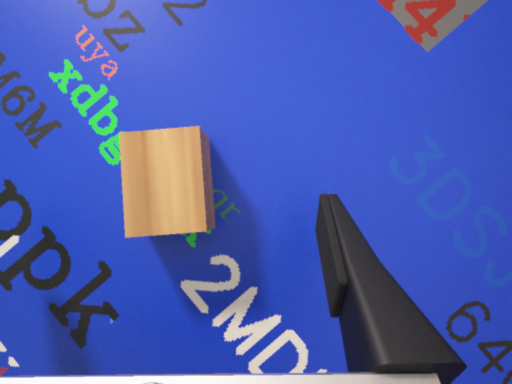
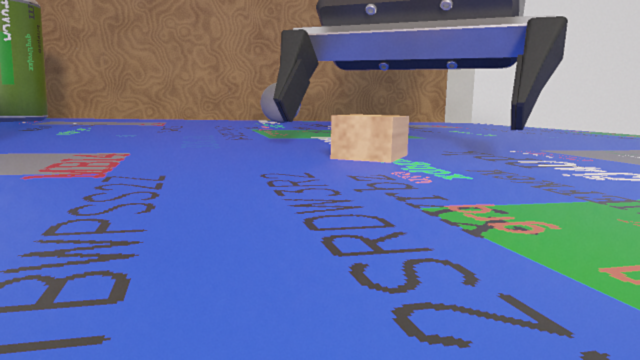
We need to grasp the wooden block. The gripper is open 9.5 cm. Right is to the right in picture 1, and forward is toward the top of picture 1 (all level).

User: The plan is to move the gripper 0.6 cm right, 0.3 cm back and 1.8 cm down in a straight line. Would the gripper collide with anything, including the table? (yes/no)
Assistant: yes
